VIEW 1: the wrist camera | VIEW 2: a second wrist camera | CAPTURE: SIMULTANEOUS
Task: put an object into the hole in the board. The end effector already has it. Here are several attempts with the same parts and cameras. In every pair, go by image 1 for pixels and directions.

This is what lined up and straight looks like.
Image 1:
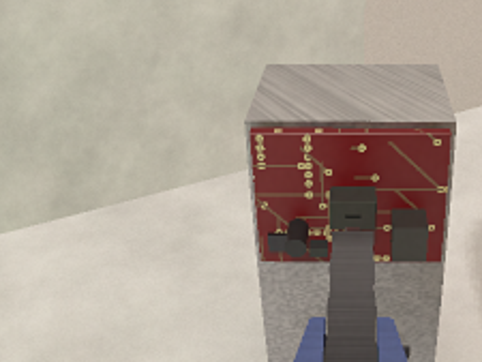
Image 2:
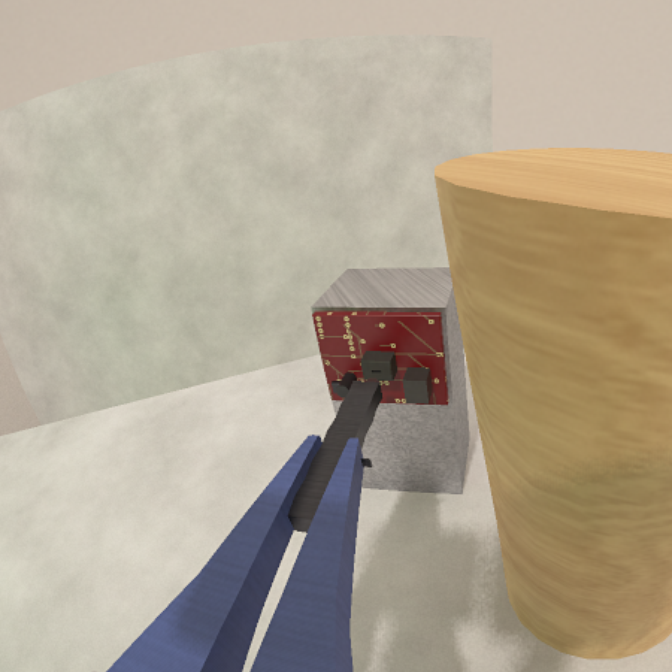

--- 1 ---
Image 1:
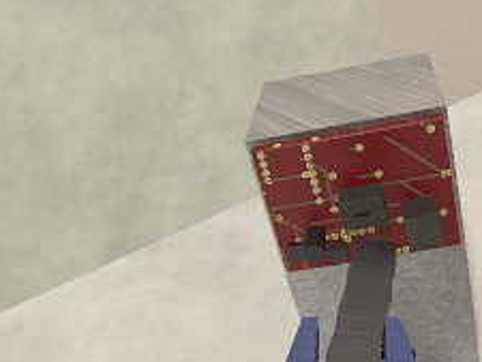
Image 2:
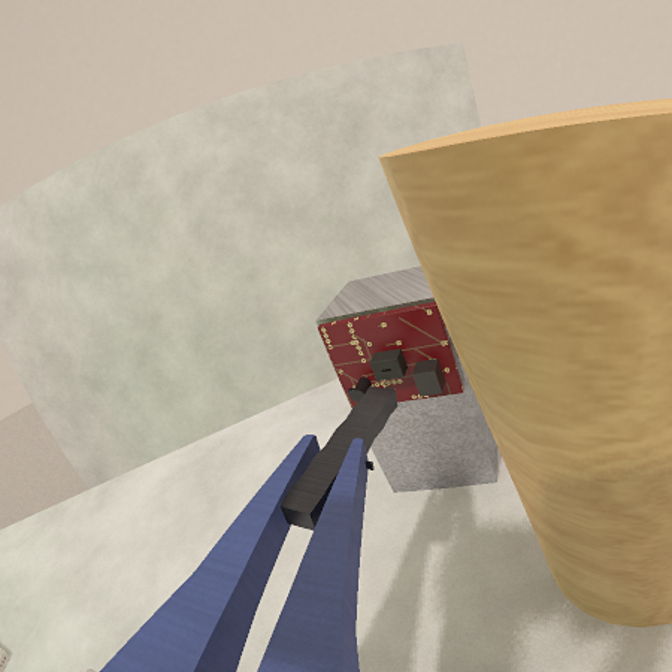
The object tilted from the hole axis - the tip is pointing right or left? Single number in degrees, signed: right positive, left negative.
7.7

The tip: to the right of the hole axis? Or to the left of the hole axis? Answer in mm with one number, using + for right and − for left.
3.4

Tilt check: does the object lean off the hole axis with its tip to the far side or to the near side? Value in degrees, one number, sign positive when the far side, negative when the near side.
4.6

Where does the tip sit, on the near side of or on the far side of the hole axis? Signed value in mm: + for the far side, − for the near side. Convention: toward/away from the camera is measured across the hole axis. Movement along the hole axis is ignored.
1.0

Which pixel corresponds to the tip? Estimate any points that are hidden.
(379, 239)

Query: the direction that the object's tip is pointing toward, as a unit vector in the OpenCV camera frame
[0.13, -0.35, 0.93]

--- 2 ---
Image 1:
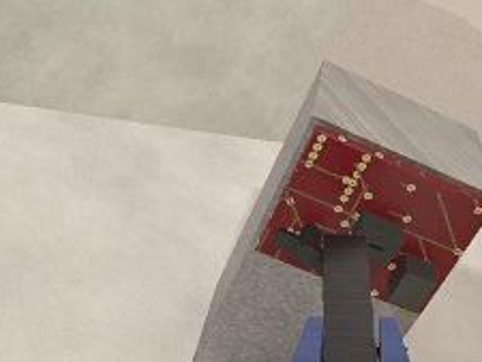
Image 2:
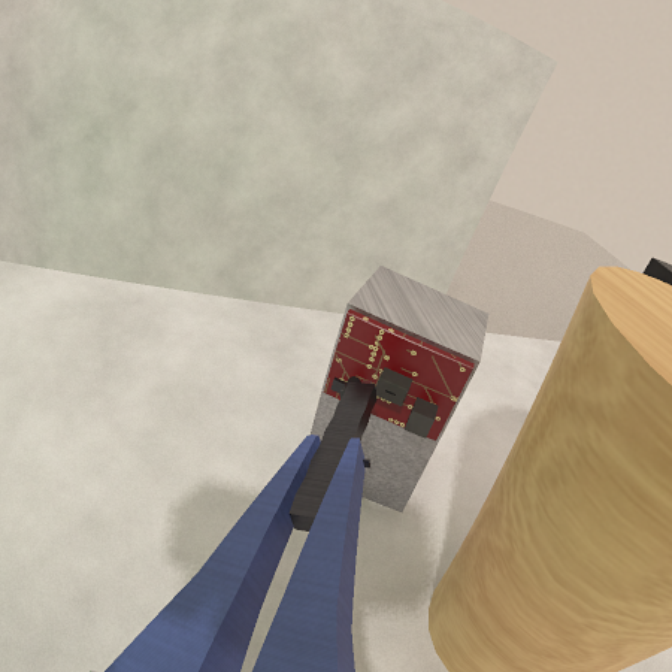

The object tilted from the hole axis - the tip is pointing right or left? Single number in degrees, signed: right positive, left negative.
-3.5

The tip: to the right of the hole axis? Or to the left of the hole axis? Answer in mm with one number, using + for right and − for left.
-7.5

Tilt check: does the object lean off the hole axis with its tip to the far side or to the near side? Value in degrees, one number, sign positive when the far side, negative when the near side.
0.6

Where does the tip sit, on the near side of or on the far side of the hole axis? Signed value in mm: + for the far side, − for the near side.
-4.6

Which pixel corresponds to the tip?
(343, 231)

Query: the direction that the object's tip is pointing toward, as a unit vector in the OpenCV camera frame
[-0.04, -0.40, 0.92]
